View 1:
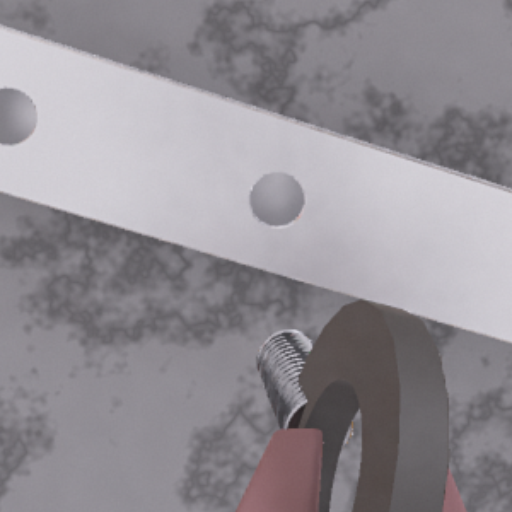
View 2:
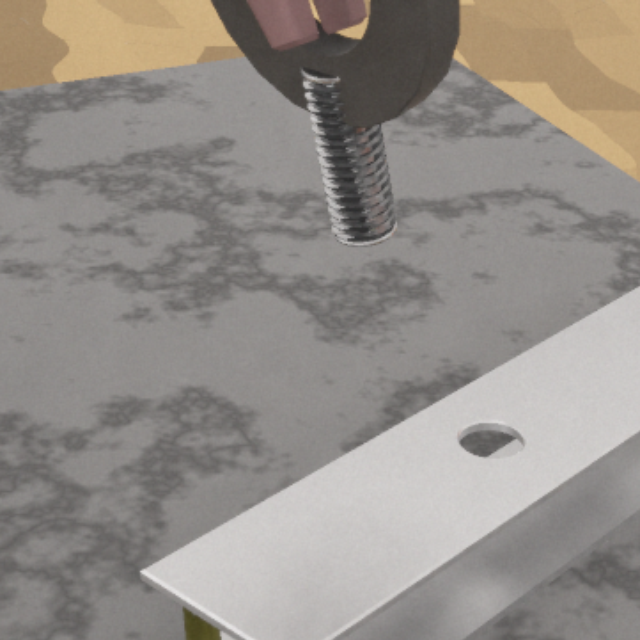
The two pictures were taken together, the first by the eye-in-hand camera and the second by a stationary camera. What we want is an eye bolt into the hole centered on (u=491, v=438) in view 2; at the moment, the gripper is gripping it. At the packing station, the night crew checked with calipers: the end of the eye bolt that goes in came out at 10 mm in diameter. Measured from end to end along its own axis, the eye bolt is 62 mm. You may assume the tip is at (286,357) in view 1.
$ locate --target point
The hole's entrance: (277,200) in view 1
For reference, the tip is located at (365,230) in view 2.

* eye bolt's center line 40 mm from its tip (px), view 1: (343,482)
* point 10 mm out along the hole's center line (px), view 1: (278,206)
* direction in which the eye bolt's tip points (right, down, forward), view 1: [-0.27, -0.18, 0.94]
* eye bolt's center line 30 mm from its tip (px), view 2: (329,32)
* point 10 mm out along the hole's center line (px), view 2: (495,384)
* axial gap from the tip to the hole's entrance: 30.5 mm
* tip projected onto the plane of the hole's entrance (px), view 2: (365,407)
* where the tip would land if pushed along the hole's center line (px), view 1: (281,312)

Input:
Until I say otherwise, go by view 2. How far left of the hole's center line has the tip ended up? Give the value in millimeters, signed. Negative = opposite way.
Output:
20.4

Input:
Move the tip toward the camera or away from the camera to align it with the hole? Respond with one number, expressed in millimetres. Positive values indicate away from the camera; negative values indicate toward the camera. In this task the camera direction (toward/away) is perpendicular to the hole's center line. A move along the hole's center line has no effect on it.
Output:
-7.6

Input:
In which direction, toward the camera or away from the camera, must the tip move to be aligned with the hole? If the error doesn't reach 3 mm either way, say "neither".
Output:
toward

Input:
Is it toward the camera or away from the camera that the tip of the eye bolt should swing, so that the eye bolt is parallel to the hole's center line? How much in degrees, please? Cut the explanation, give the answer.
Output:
toward, 5.2 deg

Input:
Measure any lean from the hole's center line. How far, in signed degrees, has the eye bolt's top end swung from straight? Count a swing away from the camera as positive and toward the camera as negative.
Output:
-5.2°

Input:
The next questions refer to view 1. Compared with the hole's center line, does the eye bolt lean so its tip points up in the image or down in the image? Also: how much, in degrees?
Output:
up, 6.5 deg

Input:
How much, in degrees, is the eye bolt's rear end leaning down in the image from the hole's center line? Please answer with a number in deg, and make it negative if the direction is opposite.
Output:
6.5
